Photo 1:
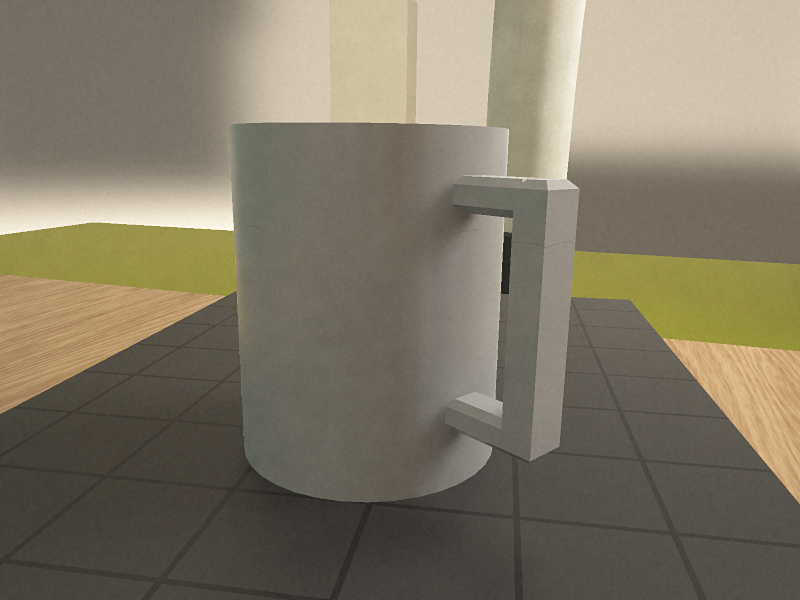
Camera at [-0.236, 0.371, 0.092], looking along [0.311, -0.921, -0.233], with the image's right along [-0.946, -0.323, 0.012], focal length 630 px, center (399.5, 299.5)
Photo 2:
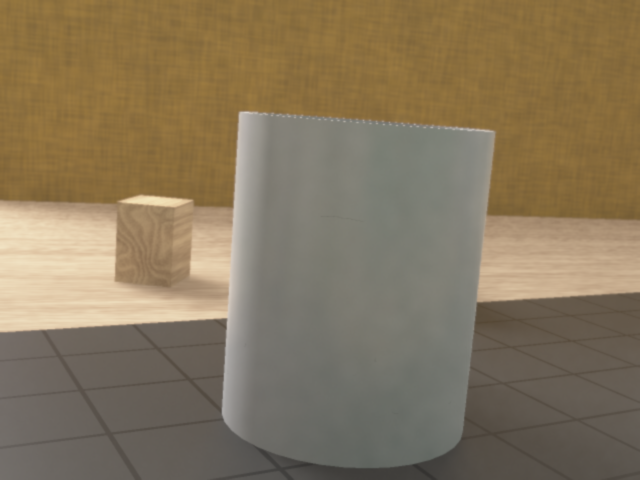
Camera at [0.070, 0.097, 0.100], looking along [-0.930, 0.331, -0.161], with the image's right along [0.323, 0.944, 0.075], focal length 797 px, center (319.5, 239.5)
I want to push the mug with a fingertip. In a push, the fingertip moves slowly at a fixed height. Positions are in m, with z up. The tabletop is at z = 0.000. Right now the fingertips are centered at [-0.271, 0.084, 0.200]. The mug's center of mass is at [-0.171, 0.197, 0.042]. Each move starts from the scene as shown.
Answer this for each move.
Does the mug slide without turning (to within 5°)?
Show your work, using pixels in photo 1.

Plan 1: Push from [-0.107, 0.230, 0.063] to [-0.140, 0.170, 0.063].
Center of mass: [382, 316]
Path: [128, 251] to [326, 232]
Looking along the push, its line passes 0.040 m left of the center of mass.
Pushing on the left turns it clockwise.
Answer: No.

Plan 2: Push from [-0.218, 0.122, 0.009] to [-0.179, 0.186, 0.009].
Center of mass: [382, 316]
Path: [554, 361] to [415, 407]
Looking along the push, its line passes 0.001 m left of the center of mass.
That leaves almost no lever to turn it.
Answer: Yes.
